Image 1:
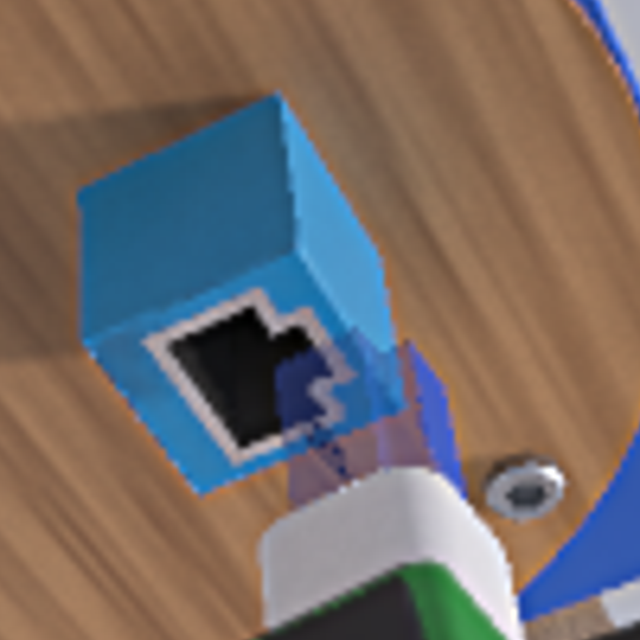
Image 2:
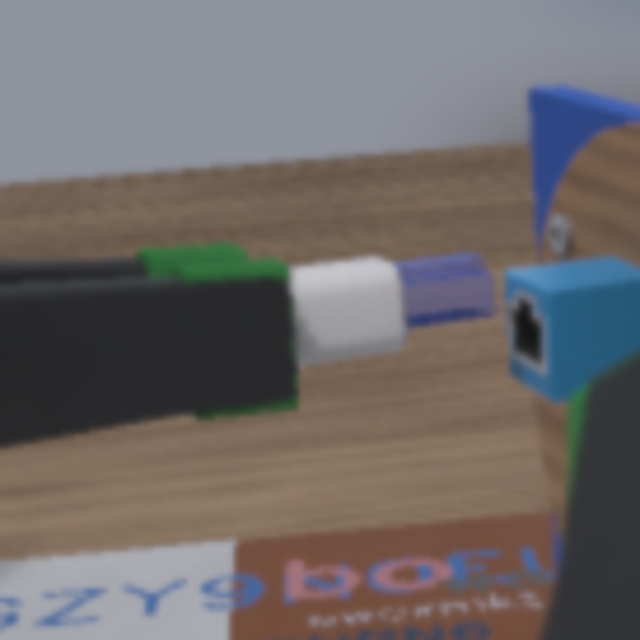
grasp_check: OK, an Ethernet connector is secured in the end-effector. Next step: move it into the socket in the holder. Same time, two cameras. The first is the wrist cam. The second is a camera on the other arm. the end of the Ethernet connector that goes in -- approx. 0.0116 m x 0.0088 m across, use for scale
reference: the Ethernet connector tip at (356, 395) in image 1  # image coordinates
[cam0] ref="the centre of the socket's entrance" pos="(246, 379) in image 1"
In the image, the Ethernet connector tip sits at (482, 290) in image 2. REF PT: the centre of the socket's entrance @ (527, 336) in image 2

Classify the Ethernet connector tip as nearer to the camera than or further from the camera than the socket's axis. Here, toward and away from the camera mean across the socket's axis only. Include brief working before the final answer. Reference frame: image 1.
Image 1: leading end at (356, 395), socket at (246, 379)
Image 2: leading end at (482, 290), socket at (527, 336)
Let g be the gap along the axis, d the offset away from image 1's camera, and s the offset to the right in image 1
s ≈ 7.7 mm
In image 1 it looks 2.0 mm out along the axis: 0.66 g + 0.75 d - 0.03 s = 2.0
In image 2 it looks 5.8 mm out along the axis: 0.94 g - 0.28 d - 0.2 s = 5.8
Solving: g = 6.9 mm, d = -3.1 mm
Answer: nearer
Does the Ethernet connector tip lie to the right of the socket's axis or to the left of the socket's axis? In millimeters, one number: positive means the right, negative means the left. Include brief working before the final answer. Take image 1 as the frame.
Leading end at (356, 395), socket at (246, 379)
Gap along the axis ≈ 6.9 mm
Pushed straight in, it lands at (347, 332)
Its miss has a component of 105.7 px to the right
Scale that way ≈ 13.75 px/mm
Offset = 105.7 / 13.75 = 7.7 mm
Answer: 7.7
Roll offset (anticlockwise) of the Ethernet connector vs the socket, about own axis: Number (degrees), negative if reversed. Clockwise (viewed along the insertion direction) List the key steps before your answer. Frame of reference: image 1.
Across its leading end, its midline runs from (302, 422) to (412, 368)
Matched to the socket, that would run from (300, 419) to (414, 371)
So it's rolled about 5° anticlockwise
Answer: 5
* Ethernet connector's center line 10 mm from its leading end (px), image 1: (372, 496)
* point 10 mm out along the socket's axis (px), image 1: (255, 471)
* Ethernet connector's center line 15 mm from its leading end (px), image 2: (389, 303)
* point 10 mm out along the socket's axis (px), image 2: (467, 345)
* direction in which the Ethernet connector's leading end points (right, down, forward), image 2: [0.88, -0.18, 0.44]
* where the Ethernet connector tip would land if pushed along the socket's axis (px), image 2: (523, 284)
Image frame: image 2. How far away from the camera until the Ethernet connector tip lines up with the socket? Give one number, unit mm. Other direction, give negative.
1.8
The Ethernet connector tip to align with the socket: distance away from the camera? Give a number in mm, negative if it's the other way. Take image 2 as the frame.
1.8
